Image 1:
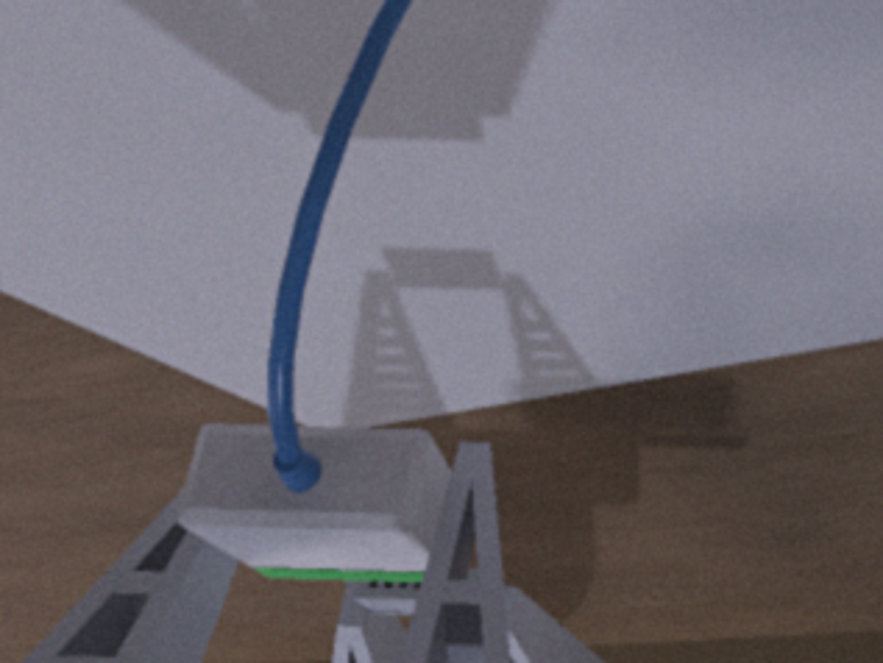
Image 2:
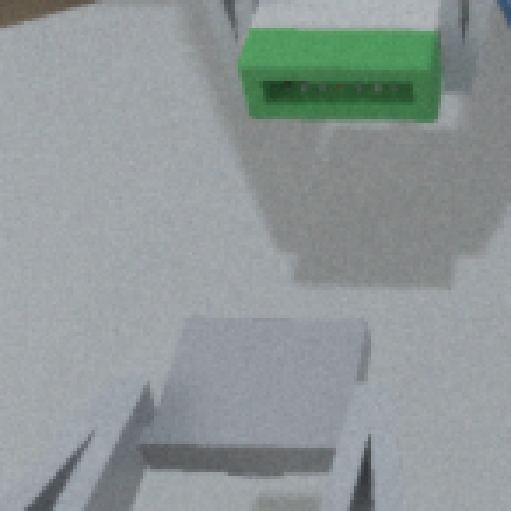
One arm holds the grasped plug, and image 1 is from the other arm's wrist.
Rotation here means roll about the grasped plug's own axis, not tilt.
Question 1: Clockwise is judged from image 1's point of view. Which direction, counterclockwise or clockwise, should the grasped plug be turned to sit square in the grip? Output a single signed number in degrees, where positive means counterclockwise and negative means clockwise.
0.0
